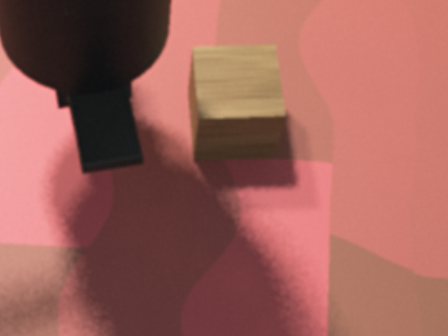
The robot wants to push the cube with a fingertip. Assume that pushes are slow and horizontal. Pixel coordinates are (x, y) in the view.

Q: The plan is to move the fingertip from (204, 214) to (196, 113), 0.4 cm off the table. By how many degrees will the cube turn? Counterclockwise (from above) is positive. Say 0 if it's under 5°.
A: -49
